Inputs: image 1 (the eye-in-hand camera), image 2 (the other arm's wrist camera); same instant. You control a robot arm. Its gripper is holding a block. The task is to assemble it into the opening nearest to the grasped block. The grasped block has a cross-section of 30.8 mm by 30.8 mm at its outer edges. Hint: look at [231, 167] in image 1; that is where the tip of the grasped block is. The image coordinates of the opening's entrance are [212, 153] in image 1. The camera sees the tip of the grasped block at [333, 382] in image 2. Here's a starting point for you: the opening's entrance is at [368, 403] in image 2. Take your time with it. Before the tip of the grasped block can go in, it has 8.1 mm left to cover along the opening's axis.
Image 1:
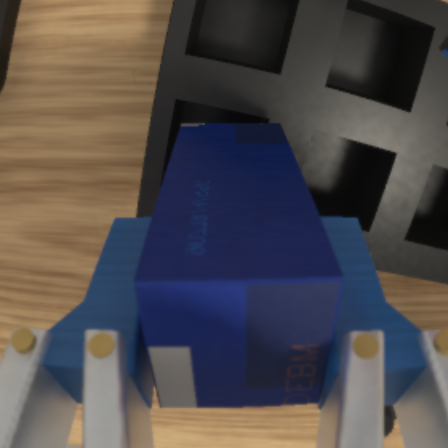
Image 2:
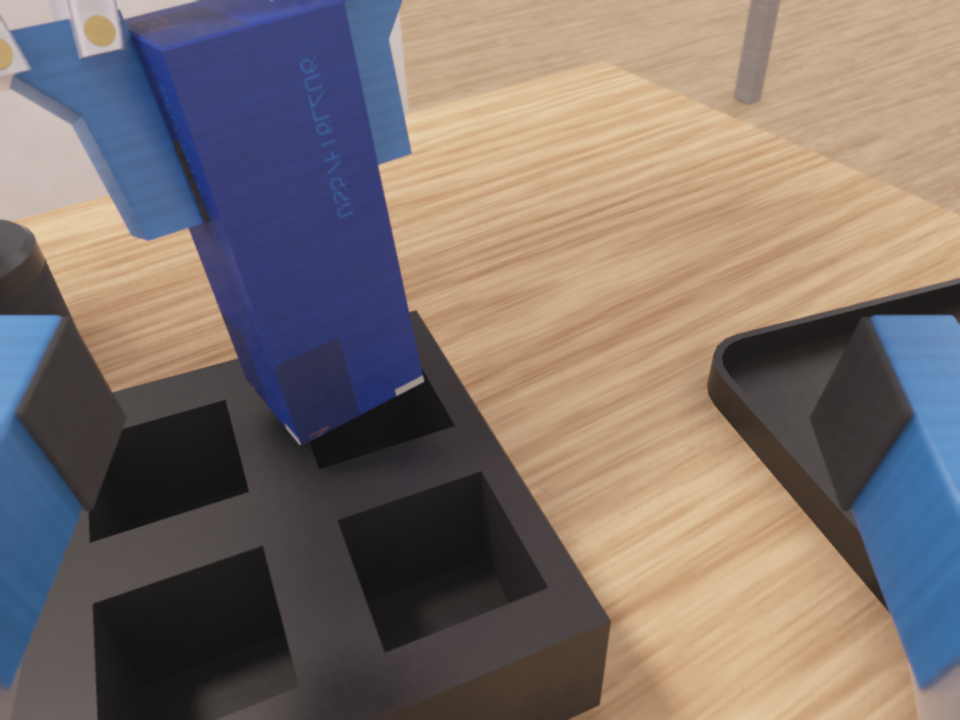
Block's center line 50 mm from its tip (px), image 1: [234, 252]
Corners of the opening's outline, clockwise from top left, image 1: [175, 98], [269, 118], [247, 205], [160, 187]
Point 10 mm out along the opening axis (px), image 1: [210, 161]
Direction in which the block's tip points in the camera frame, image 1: [-0.04, -0.53, 0.85]
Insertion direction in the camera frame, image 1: [0.00, -0.44, 0.90]
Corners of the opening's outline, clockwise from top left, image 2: [287, 381], [409, 347], [455, 426], [319, 469]
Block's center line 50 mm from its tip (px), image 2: [273, 180]
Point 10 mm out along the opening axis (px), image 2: [362, 371]
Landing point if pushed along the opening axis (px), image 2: [338, 408]
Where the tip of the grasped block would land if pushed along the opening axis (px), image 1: [231, 161]
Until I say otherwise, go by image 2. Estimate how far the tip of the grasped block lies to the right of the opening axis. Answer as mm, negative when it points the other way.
-7.1
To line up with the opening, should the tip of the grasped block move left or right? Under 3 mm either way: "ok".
Right
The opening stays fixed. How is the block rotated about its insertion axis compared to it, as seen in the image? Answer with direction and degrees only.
counterclockwise 13 degrees
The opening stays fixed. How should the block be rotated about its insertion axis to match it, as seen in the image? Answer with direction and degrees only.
clockwise 13 degrees
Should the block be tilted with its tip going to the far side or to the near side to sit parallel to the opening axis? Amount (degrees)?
Far side, 4°
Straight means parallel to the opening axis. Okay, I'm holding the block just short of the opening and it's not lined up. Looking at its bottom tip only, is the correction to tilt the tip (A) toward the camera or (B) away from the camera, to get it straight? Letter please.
B
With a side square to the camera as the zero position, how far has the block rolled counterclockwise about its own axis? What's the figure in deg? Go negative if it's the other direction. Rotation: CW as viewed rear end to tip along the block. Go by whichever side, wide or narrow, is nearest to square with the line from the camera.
17
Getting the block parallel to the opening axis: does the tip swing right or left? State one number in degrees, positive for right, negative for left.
-4
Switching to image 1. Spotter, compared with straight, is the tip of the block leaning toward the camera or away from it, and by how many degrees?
Toward the camera, 5°
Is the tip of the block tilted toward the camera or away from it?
toward
